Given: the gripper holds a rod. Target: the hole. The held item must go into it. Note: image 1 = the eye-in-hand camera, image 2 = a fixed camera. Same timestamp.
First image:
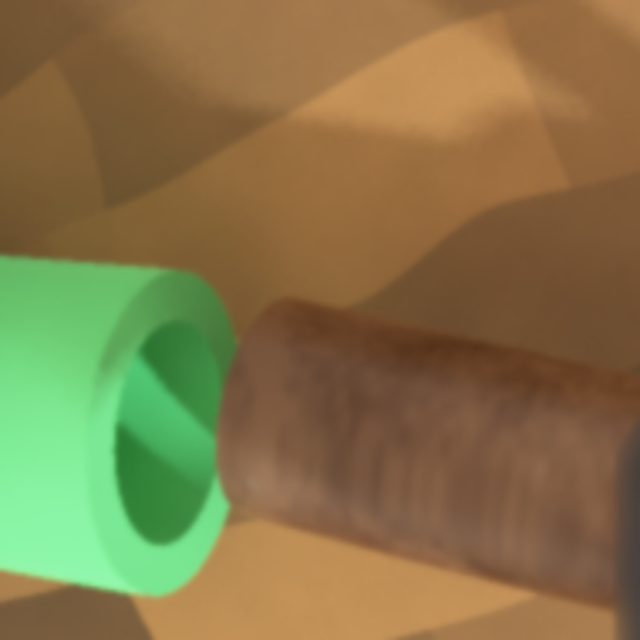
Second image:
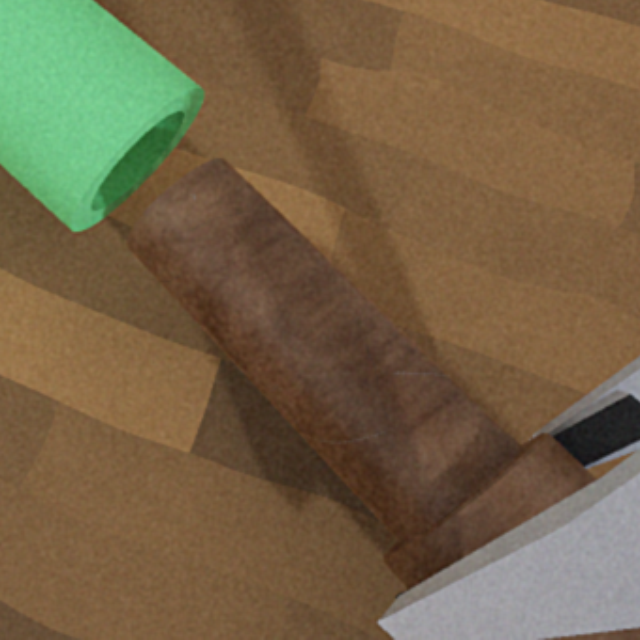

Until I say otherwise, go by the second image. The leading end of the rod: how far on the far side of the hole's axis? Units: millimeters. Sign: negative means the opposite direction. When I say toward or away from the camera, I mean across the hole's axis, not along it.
6
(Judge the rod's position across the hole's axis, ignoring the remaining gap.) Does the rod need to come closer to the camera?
Yes.
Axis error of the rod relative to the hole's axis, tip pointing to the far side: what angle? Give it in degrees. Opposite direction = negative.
6
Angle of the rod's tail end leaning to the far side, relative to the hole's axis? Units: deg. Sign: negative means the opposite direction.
-6
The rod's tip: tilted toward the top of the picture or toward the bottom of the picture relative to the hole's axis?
up
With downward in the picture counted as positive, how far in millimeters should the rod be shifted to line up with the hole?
-1 mm
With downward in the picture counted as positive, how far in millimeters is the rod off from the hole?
+1 mm
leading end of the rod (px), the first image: (269, 406)
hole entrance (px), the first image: (171, 433)
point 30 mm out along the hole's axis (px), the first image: (399, 460)
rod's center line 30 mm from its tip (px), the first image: (499, 463)
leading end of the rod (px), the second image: (176, 204)
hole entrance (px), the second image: (137, 161)
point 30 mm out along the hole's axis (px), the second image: (253, 261)
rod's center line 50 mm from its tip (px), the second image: (361, 394)
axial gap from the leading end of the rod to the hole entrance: 11 mm
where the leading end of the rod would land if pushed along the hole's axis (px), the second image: (138, 171)
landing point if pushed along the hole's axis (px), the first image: (194, 398)
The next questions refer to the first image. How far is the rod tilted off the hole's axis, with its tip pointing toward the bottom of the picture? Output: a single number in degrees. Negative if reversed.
-7
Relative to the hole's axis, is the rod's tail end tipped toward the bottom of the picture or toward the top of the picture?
down
